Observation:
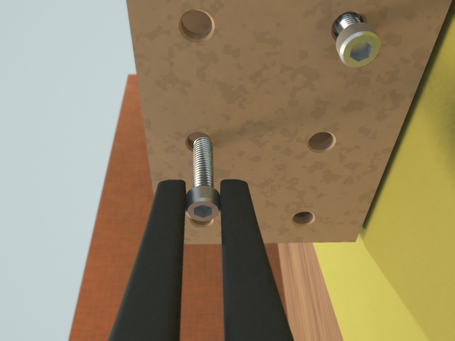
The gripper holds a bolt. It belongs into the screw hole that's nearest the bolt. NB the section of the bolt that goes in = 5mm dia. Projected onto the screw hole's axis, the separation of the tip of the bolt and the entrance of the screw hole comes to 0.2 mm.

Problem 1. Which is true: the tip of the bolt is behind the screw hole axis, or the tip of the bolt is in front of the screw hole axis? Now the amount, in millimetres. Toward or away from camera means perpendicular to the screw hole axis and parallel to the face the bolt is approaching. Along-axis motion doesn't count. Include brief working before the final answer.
Leading end at (203, 143), screw hole at (199, 142)
Gap along the axis ≈ 0.2 mm
Pushed straight in, it lands at (203, 143)
Its miss has a component of 0.4 px away from the viewer
Scale that way ≈ 2.96 px/mm
Offset = 0.4 / 2.96 = 0.1 mm
Answer: Behind, 0.1 mm

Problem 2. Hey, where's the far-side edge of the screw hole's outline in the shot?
(199, 152)

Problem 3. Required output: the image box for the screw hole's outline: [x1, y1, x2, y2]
[187, 133, 211, 151]

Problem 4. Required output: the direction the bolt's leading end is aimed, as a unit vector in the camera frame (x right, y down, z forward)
[-0.04, -0.70, 0.72]
